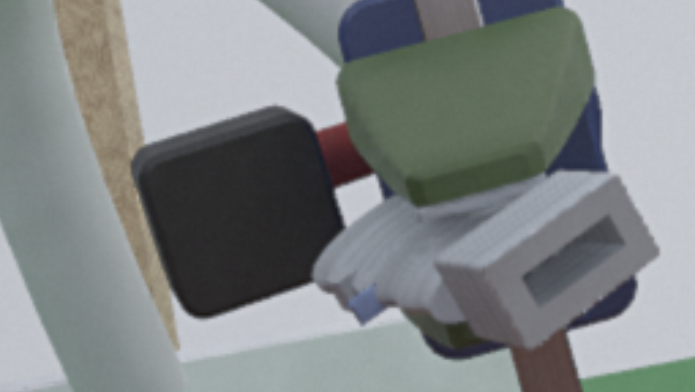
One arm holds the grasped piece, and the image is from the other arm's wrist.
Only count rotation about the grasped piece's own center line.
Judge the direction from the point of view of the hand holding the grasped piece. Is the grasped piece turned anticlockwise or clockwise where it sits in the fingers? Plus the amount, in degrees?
clockwise, 16°
